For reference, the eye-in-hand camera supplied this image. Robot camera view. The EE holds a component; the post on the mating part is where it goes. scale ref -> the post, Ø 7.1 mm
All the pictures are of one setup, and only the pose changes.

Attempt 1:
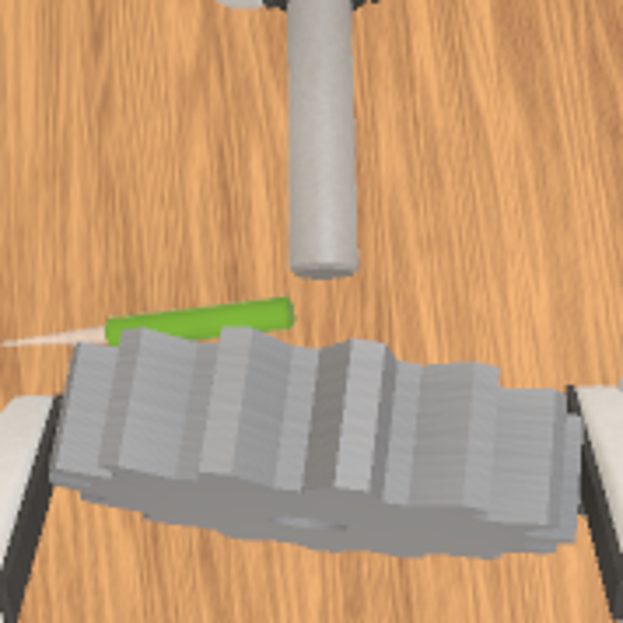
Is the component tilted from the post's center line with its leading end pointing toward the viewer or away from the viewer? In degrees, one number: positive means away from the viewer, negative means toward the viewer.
8

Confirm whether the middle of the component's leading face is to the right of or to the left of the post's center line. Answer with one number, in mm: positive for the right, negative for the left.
-0.3

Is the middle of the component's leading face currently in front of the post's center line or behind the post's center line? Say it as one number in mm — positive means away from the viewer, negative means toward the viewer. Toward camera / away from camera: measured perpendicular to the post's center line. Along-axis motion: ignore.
-4.3

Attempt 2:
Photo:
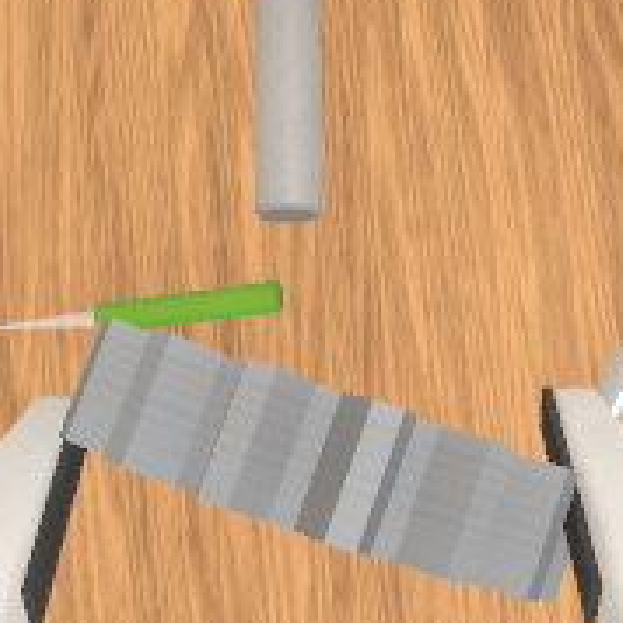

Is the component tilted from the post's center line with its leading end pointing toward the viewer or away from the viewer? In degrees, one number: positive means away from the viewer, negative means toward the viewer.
-1

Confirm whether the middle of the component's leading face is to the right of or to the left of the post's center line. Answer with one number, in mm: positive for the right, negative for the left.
5.1

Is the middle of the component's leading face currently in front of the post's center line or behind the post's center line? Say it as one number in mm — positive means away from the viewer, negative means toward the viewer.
-3.2

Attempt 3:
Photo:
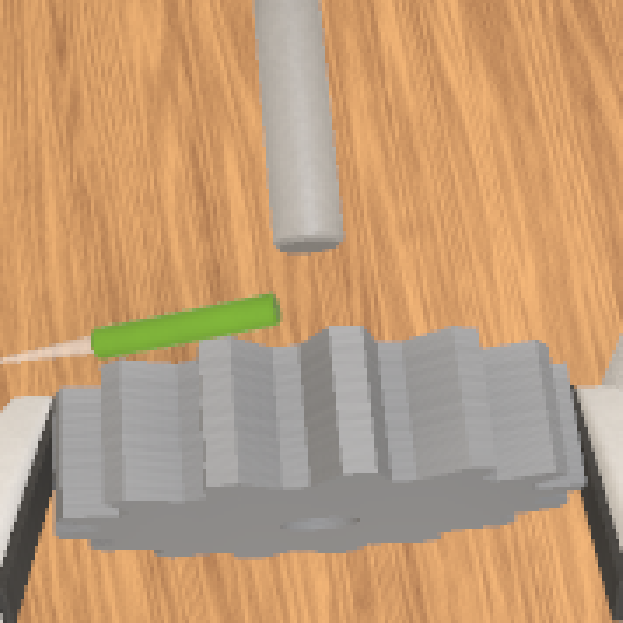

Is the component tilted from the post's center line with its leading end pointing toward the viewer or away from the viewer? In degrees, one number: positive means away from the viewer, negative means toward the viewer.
9

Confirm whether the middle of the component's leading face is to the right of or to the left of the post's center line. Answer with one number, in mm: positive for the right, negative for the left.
-1.4

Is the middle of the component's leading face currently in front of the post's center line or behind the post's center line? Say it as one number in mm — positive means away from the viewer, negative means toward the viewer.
1.2

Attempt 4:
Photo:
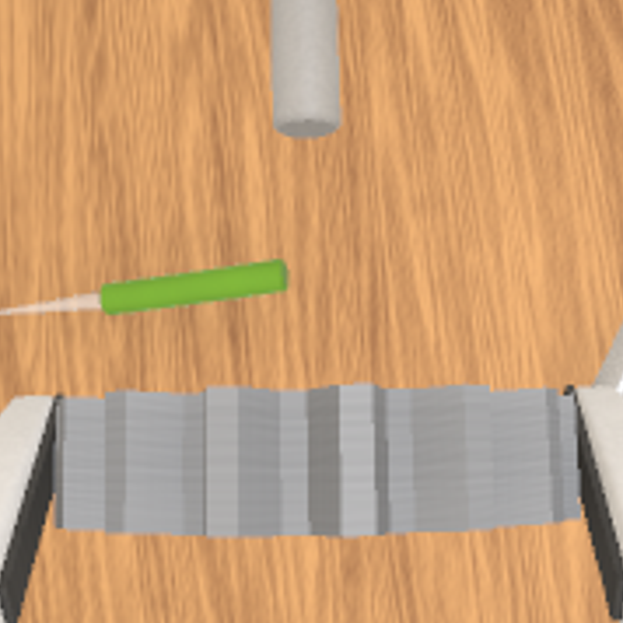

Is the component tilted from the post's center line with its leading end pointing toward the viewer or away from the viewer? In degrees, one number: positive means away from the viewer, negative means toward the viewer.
-1

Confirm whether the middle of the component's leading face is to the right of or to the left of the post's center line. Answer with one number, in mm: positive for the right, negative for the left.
0.0

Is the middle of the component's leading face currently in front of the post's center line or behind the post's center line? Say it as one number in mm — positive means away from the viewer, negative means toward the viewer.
0.1

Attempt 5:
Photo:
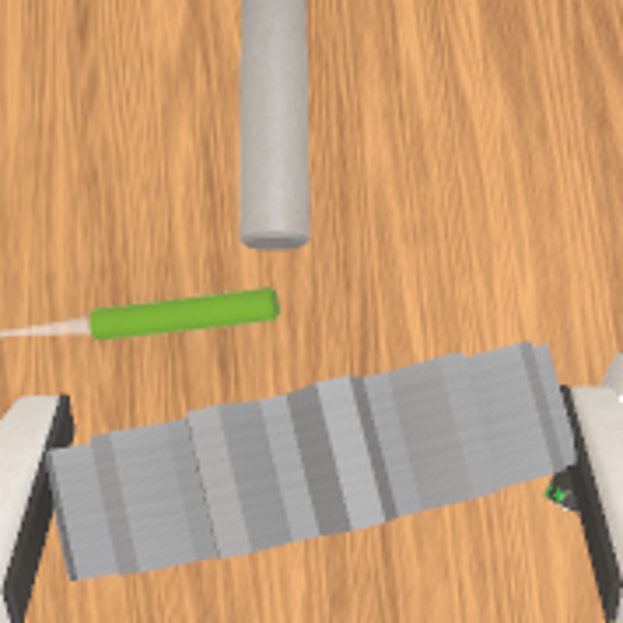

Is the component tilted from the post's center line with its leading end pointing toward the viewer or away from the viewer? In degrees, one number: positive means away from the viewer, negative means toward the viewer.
0

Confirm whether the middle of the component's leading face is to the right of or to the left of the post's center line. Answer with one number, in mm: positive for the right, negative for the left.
2.0

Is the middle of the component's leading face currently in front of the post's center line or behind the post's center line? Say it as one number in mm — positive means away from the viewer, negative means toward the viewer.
-0.7

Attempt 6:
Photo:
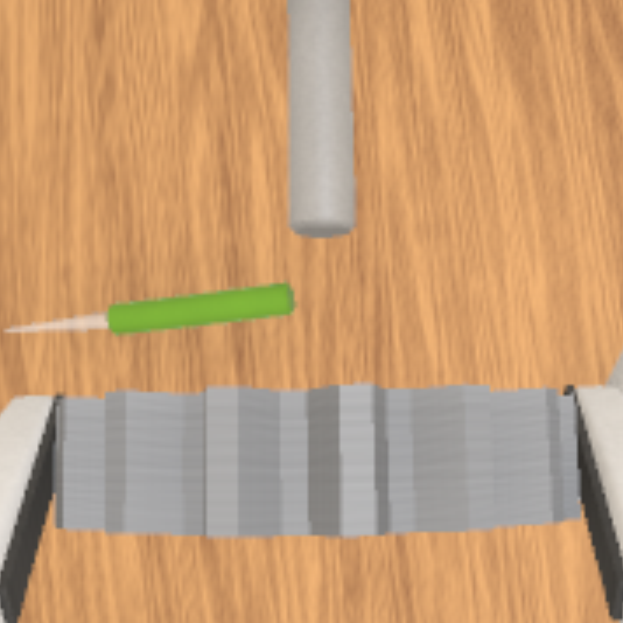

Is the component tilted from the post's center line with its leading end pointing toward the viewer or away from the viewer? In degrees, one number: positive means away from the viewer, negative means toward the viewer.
0

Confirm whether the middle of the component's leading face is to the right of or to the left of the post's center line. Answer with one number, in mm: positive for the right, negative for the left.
-1.2

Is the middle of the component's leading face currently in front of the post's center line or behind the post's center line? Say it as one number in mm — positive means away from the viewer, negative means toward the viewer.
-7.7

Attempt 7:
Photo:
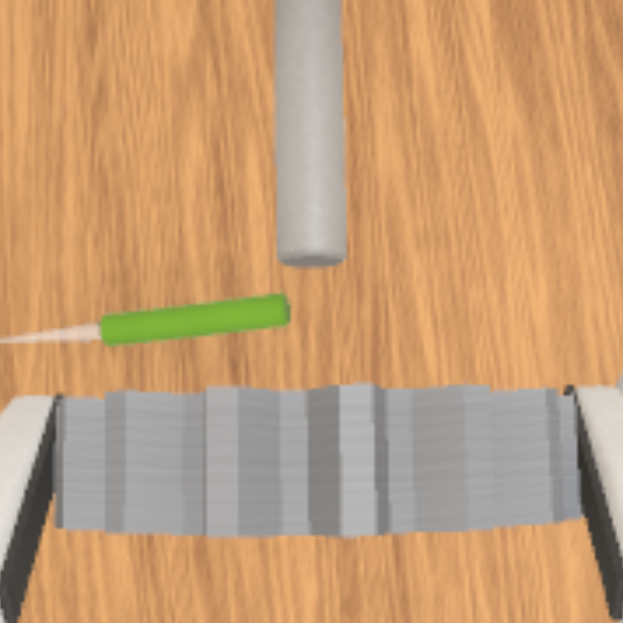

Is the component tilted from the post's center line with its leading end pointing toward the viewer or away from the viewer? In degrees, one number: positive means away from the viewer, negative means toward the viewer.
0

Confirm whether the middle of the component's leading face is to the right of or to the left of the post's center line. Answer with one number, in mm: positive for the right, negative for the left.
0.0

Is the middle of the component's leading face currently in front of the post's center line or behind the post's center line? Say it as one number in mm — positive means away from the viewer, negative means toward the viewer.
0.0

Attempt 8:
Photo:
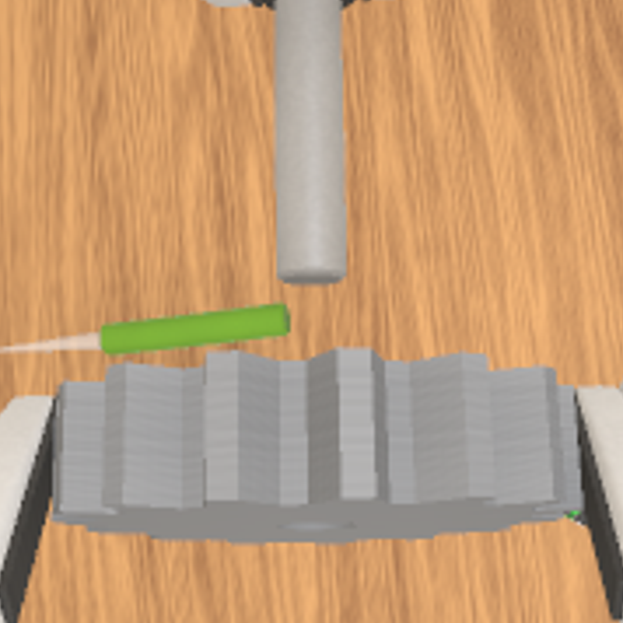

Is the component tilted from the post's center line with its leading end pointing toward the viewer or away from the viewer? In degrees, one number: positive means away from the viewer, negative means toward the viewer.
6

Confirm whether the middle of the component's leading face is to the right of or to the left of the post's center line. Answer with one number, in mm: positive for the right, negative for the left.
0.0

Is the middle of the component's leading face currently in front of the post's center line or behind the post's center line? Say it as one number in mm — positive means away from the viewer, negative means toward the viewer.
-0.2
